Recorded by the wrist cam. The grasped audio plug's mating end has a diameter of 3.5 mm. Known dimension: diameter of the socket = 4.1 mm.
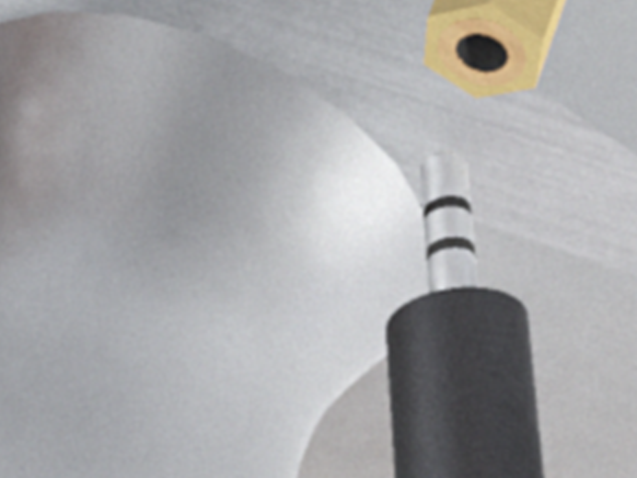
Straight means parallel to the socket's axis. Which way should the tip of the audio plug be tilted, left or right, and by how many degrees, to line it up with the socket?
Right, 20 degrees
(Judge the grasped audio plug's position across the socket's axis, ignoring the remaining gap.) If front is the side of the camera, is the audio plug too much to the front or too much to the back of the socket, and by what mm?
Too much to the back, 1 mm.
